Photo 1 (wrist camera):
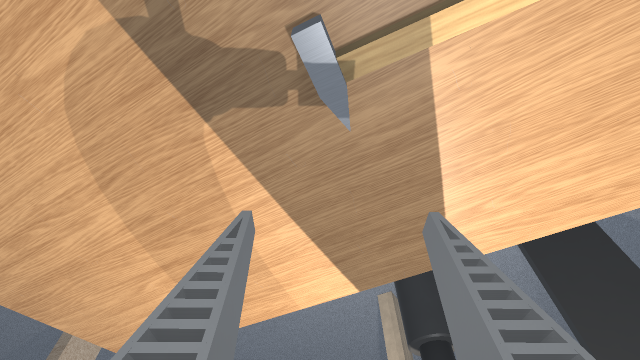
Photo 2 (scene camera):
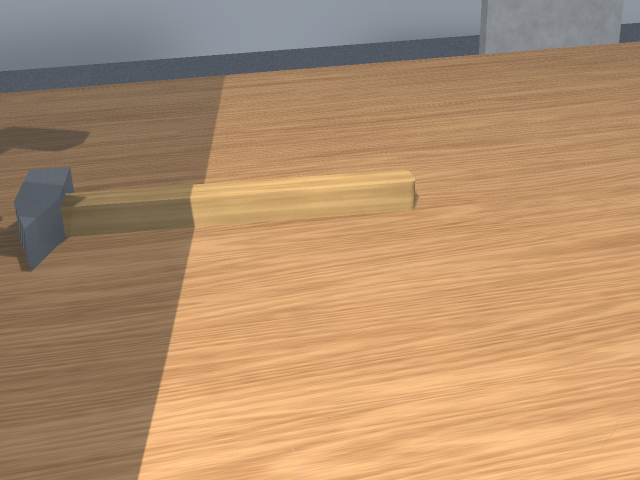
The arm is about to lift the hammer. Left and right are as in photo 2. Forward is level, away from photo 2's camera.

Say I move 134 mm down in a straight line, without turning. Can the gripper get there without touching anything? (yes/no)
yes
